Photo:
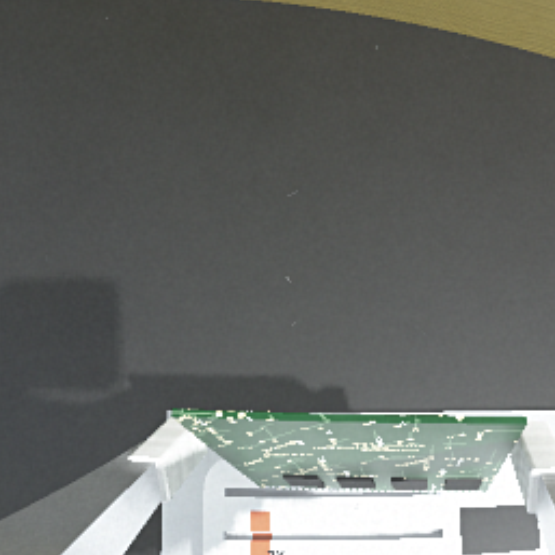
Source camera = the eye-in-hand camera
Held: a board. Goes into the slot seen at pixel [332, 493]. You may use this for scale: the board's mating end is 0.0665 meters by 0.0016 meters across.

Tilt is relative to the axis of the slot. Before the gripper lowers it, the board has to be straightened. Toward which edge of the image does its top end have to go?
Right

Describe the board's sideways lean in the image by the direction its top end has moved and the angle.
Left, 8°

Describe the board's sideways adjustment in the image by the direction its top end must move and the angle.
Right, 8°

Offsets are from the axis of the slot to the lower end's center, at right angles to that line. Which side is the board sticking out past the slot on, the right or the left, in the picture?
right

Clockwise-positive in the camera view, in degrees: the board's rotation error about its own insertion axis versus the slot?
4°

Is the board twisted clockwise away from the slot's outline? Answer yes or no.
Yes

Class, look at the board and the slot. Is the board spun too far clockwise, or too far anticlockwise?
clockwise

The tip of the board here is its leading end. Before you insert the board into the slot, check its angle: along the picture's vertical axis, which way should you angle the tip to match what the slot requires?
Up

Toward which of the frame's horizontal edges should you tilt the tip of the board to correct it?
Toward the top edge
